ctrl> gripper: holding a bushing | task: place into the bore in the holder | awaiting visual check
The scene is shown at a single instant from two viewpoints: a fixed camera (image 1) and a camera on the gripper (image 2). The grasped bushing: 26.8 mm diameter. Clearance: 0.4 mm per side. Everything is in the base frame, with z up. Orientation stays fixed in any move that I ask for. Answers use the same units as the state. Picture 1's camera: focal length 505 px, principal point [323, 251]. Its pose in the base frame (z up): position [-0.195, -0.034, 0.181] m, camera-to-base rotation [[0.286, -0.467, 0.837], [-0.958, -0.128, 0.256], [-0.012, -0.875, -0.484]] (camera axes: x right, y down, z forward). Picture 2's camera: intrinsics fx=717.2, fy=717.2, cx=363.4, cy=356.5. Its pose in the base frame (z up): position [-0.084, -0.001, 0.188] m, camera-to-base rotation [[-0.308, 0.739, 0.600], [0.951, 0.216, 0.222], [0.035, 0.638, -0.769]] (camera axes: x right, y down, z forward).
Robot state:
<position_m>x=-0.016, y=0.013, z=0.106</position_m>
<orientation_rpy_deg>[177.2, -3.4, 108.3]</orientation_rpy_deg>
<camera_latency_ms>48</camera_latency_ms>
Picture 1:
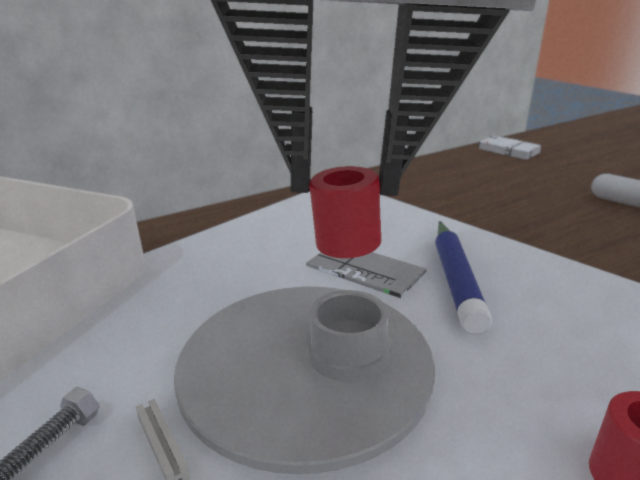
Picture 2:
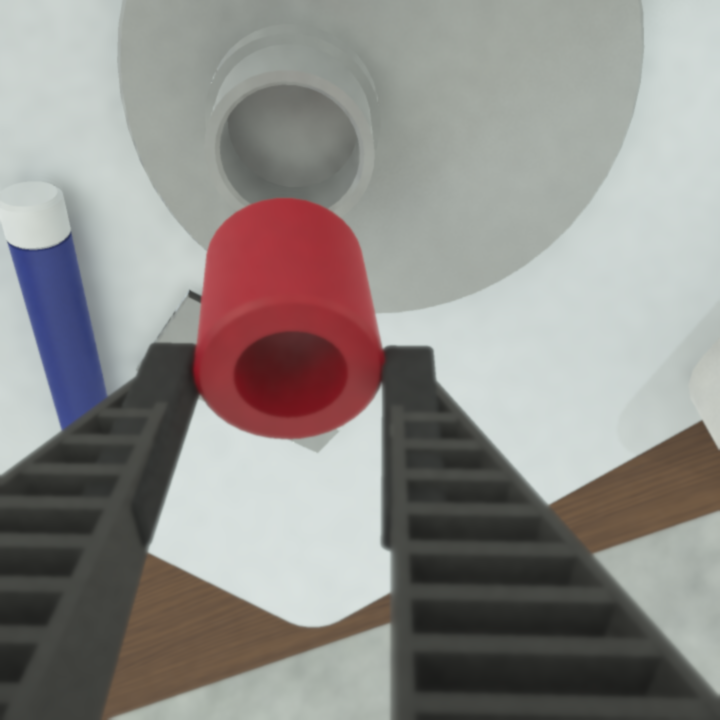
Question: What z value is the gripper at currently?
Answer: 0.106
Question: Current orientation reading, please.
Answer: [177.2, -3.4, 108.3]
